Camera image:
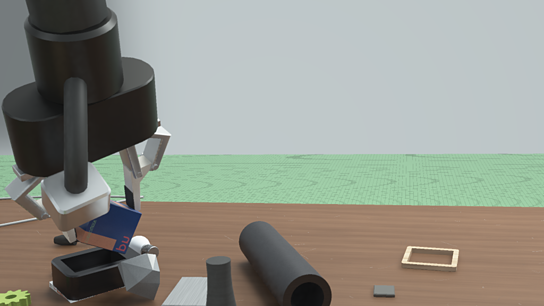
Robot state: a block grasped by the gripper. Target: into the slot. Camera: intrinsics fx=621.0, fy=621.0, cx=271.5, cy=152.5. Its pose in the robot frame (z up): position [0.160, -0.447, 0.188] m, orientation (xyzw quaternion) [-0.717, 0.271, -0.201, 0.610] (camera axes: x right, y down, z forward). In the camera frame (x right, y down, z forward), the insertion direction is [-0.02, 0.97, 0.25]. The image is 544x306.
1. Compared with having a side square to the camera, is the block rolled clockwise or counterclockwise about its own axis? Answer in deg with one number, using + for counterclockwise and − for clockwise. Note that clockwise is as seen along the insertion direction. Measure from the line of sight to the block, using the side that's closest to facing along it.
29.9
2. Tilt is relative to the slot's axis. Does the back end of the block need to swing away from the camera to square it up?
No
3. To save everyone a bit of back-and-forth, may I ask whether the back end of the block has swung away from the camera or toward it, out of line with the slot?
Away
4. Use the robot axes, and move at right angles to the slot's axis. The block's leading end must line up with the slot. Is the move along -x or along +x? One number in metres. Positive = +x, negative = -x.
0.0005
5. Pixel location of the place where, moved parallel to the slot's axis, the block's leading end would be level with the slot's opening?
[97, 262]
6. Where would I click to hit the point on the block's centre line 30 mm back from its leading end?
[110, 208]
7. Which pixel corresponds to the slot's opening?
[93, 259]
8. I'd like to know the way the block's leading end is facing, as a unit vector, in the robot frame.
[-0.47, 0.07, -0.88]
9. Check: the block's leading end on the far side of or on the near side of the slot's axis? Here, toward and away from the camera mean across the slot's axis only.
near side
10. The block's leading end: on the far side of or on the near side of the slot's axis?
near side
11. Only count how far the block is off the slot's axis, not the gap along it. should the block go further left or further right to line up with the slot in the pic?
further left
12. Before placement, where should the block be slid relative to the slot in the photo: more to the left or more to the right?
It should be slid more to the left.
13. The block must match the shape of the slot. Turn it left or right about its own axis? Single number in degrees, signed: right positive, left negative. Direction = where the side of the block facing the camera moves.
0.0
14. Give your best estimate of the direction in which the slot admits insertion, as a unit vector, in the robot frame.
[0.00, 0.10, -1.00]
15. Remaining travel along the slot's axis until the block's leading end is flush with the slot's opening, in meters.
0.0162 m
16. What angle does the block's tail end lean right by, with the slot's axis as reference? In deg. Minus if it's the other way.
25.1
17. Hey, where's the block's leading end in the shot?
[96, 243]
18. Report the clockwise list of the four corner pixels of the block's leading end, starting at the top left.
[67, 232], [109, 244], [124, 254], [80, 242]
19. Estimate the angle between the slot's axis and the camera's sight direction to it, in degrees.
66.4°
